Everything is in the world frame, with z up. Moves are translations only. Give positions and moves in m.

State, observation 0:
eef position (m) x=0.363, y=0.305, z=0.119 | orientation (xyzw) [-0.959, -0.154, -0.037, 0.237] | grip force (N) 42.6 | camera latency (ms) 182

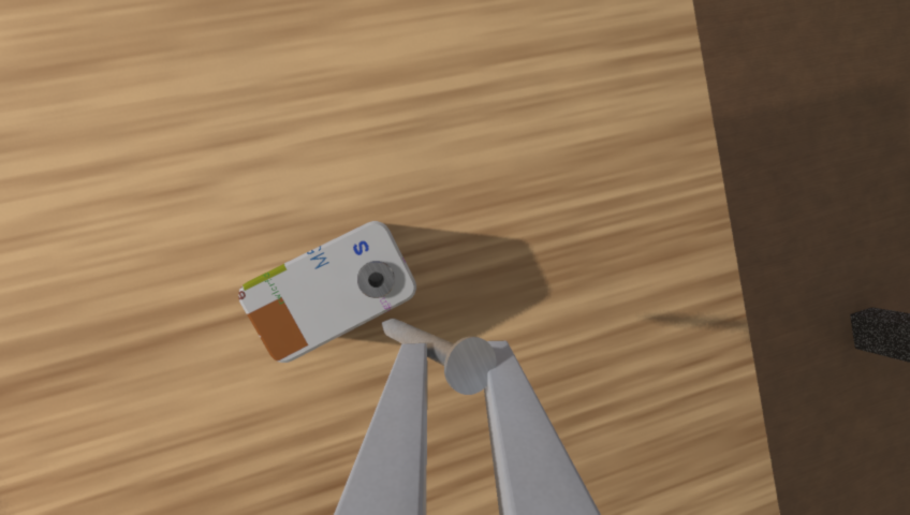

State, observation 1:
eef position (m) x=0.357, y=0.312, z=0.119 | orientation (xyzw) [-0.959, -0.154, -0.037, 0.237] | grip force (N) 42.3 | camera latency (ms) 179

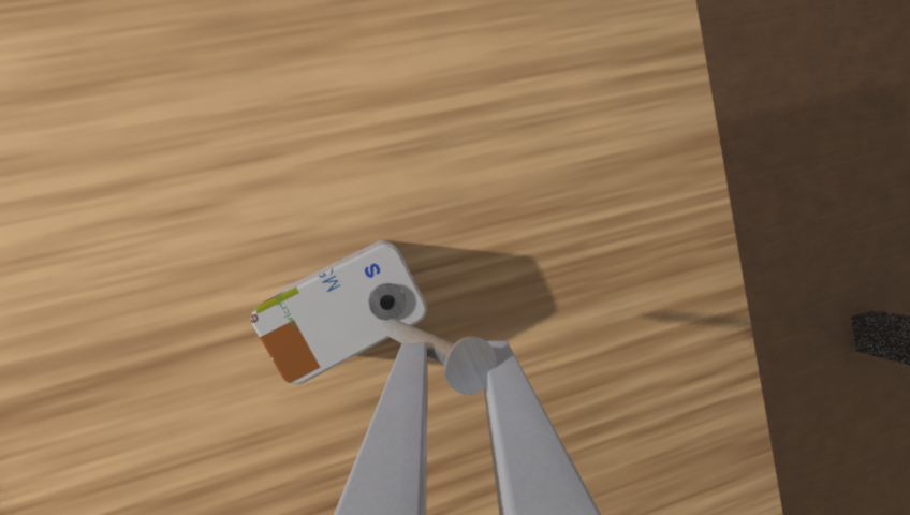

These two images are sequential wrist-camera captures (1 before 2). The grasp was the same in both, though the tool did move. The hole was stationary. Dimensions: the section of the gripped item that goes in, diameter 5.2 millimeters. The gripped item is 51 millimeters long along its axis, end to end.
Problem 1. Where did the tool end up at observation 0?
x=0.363, y=0.305, z=0.119
